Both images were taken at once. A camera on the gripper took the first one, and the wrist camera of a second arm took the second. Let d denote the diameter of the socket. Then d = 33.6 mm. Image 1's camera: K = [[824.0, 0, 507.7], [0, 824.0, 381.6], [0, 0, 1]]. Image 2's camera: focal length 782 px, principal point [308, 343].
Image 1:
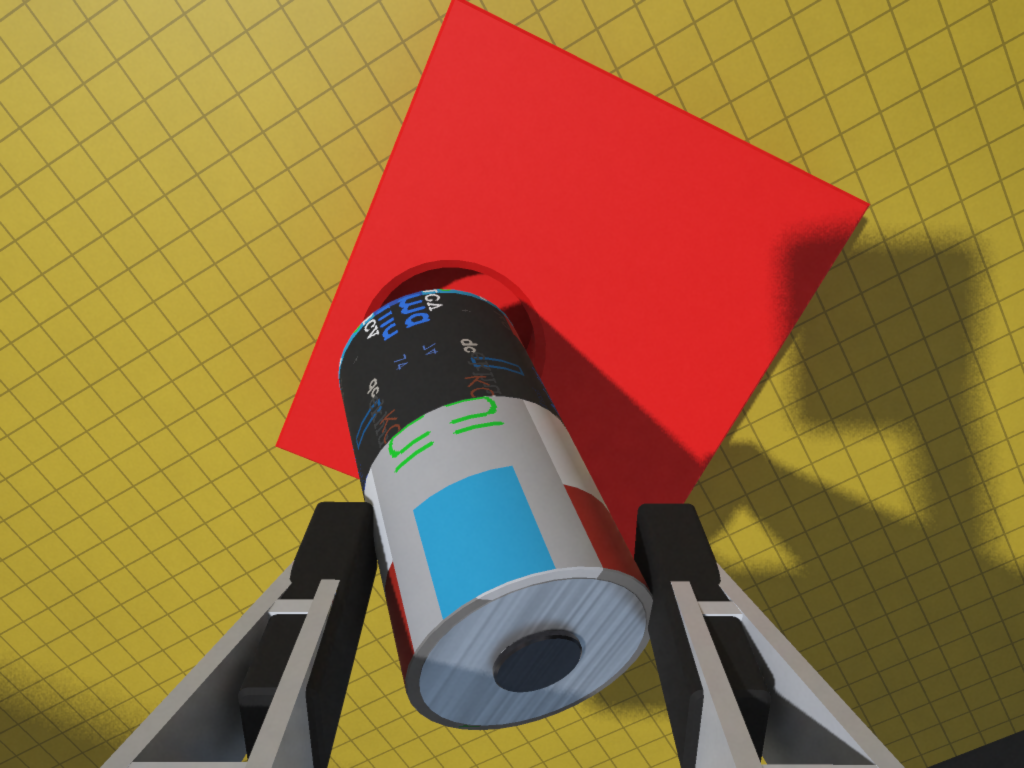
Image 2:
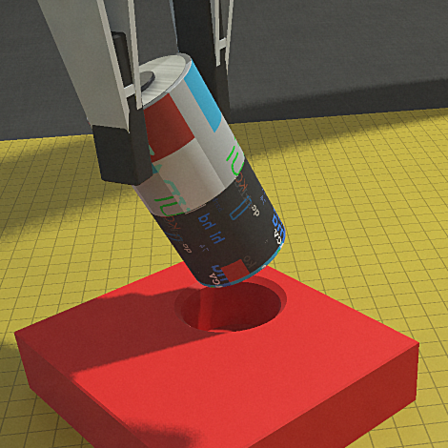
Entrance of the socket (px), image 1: [452, 351]
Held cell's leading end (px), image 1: [430, 366]
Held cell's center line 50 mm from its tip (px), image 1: [510, 587]
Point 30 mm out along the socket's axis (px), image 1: [441, 412]
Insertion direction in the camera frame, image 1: [0.00, -0.38, 0.93]
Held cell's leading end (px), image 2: [239, 251]
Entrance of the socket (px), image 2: [230, 301]
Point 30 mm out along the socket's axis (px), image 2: [222, 218]
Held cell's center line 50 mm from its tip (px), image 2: [158, 120]
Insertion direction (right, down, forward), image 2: [0.03, 0.83, 0.56]
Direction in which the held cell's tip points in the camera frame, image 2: [0.40, 0.66, 0.64]
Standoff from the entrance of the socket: 17.7 mm
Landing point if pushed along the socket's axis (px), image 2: [243, 299]
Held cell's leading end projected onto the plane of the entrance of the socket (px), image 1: [438, 334]
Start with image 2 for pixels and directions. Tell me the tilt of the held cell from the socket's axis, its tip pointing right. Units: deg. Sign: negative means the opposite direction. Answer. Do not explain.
+23
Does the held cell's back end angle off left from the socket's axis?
Yes
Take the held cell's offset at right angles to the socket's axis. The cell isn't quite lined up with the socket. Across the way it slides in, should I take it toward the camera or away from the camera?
toward
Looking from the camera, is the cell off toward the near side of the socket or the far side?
Far side
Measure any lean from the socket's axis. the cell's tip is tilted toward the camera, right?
no
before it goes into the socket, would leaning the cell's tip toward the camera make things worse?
no
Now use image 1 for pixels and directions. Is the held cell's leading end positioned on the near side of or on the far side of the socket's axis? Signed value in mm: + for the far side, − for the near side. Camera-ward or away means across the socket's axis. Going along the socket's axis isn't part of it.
-2.9
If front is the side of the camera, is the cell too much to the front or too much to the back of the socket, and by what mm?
Too much to the front, 2.9 mm.
